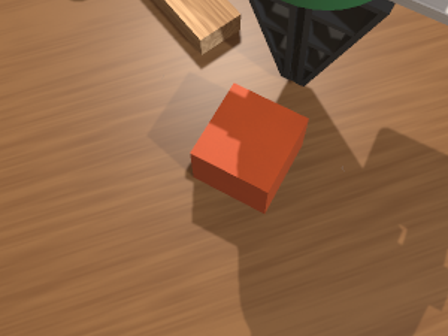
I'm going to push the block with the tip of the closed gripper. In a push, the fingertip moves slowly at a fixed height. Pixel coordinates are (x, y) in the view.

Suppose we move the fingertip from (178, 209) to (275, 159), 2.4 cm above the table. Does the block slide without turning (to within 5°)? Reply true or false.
false
